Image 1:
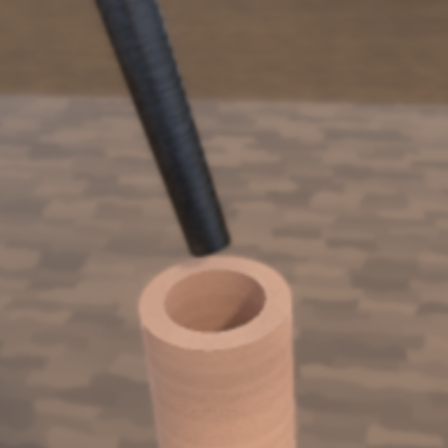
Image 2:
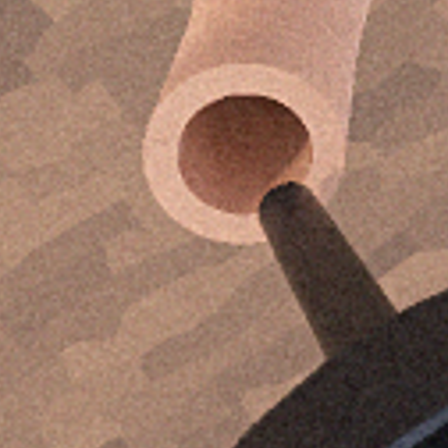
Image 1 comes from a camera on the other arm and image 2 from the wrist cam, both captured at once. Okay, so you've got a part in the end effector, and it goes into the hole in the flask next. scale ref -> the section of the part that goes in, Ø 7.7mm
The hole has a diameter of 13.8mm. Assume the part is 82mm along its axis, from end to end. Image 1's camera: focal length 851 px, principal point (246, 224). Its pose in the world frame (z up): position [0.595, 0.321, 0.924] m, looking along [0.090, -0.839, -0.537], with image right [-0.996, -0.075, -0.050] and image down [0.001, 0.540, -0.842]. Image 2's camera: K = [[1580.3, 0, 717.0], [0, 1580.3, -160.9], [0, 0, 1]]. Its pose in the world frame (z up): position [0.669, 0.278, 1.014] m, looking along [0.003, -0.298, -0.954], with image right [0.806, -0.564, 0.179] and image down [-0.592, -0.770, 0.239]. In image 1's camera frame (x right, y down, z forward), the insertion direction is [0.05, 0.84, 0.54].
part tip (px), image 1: (210, 247)
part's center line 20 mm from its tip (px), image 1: (164, 111)
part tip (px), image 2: (287, 209)

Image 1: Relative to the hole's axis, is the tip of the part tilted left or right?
right

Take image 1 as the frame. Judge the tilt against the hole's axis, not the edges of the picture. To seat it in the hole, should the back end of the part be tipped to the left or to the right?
right
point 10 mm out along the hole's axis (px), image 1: (209, 237)

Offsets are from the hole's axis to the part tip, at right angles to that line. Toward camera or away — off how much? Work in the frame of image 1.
6 mm away from the camera.

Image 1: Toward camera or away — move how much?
6 mm toward the camera.
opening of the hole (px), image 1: (214, 299)
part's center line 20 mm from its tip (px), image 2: (339, 297)
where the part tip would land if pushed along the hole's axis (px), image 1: (213, 272)
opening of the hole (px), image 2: (245, 154)
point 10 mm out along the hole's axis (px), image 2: (234, 197)
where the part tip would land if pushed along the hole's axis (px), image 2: (290, 191)

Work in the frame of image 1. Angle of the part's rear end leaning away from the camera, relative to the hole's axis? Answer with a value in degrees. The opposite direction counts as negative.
12.7

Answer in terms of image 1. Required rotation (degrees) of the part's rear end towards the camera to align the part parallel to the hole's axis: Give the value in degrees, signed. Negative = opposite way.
12.7

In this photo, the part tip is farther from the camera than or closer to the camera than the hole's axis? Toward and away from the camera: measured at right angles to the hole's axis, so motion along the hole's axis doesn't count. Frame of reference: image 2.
farther

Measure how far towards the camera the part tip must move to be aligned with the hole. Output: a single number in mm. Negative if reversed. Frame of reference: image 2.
3

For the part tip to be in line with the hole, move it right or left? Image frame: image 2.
left
